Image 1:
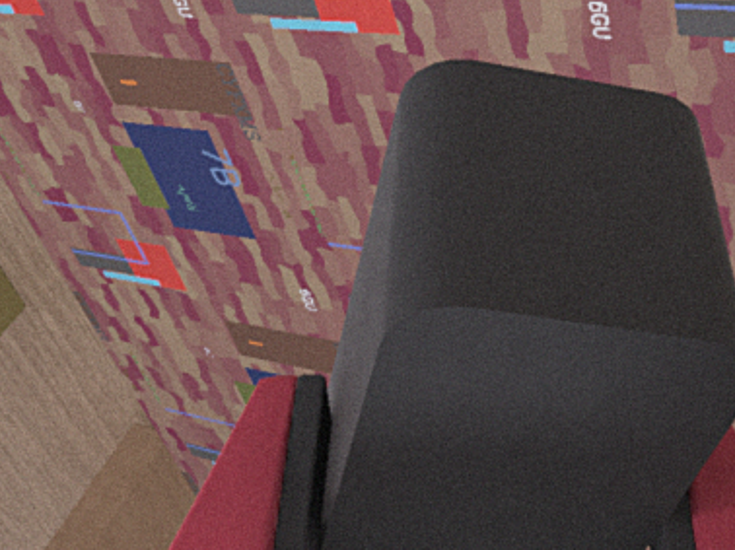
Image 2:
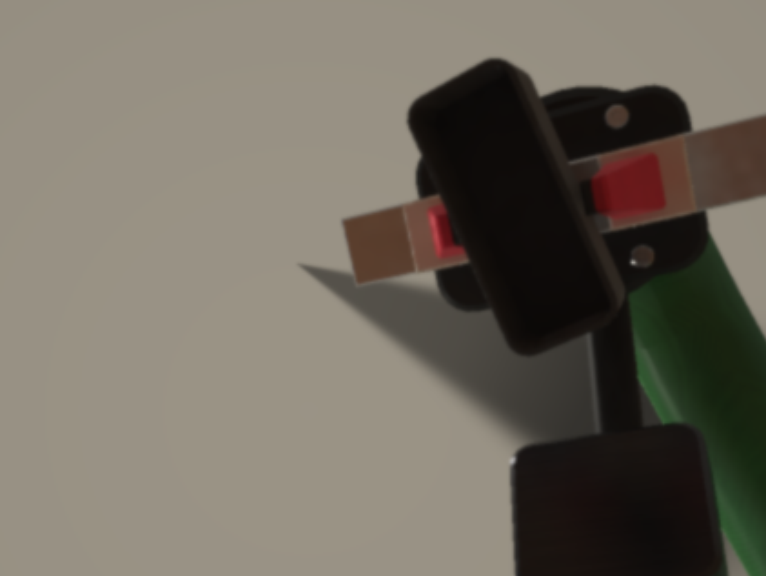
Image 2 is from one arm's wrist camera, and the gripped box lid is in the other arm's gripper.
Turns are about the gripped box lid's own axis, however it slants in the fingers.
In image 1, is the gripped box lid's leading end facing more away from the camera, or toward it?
Away
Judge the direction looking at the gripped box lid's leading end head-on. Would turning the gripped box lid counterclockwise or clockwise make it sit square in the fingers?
Clockwise
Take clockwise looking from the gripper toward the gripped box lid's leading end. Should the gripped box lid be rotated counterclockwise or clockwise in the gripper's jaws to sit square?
Counterclockwise
